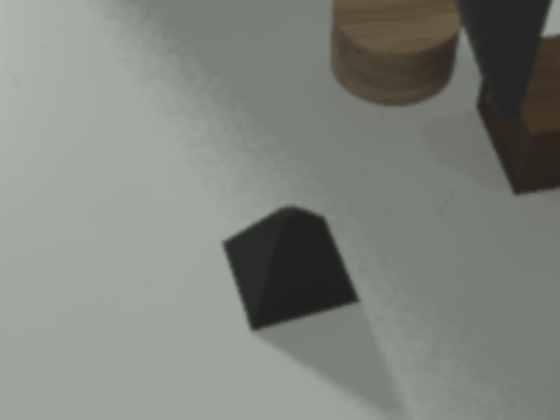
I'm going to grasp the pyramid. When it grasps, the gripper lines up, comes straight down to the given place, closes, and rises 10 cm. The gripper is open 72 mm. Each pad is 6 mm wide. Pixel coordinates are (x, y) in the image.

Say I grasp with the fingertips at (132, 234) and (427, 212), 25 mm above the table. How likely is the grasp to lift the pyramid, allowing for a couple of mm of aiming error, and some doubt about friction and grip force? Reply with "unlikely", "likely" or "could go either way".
unlikely
